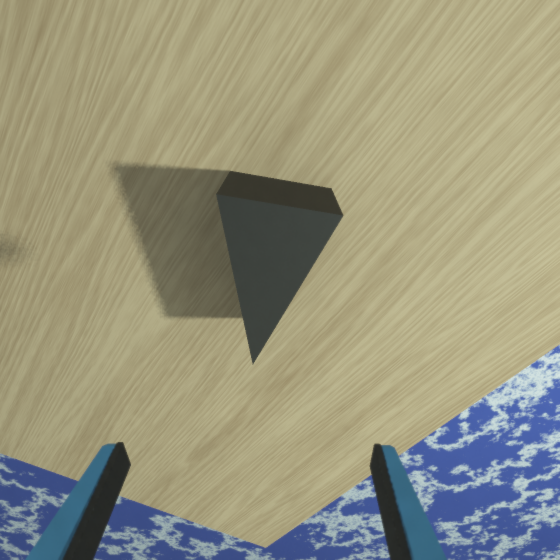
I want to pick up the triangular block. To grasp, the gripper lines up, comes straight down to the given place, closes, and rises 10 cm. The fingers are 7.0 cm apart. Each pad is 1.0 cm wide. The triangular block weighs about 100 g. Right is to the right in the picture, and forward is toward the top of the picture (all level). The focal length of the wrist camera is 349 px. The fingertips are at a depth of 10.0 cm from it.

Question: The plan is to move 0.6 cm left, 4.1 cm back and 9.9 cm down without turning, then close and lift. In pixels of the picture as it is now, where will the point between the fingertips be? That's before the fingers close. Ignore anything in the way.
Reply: [256, 341]

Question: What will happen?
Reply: It's held firmly, and lifts cleanly.

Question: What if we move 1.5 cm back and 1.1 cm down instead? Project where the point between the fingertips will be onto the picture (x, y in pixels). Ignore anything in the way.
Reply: [253, 452]

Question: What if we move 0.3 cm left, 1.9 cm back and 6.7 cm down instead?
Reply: [255, 348]
